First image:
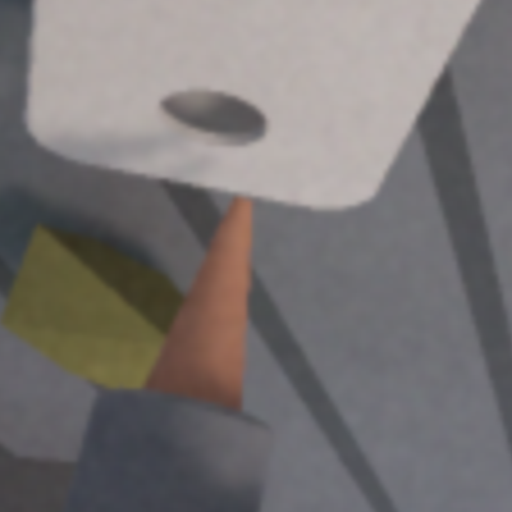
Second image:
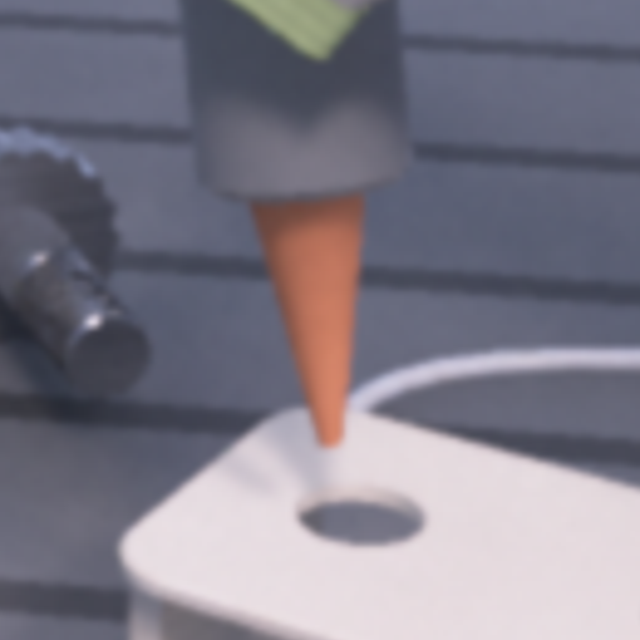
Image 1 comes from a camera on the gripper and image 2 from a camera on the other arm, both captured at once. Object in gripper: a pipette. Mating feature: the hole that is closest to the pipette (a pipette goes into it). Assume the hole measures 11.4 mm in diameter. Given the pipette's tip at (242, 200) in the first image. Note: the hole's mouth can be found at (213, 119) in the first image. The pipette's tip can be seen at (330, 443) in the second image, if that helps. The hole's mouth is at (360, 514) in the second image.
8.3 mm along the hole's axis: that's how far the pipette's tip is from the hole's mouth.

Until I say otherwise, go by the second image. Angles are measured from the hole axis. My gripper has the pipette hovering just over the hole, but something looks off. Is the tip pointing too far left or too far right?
Too far right.

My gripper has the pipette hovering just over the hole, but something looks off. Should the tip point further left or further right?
Further left.

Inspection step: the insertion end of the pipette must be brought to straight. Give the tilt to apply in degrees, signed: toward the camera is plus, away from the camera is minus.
-10°

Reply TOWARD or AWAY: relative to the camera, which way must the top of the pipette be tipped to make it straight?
TOWARD

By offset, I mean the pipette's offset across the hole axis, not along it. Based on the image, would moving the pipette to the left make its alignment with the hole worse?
Yes

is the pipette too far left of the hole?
yes

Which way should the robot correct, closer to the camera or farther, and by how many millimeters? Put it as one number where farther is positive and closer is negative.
+3 mm

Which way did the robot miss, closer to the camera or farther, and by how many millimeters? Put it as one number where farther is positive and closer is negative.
-3 mm
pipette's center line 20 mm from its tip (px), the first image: (196, 381)
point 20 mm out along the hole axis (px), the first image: (191, 289)
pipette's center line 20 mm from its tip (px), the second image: (308, 215)
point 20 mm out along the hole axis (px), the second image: (371, 305)
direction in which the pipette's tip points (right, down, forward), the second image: [0.11, 0.98, 0.13]
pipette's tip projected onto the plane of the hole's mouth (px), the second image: (326, 530)
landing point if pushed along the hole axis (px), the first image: (250, 133)

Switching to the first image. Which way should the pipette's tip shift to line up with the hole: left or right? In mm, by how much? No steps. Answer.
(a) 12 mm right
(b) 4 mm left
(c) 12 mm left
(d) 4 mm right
b
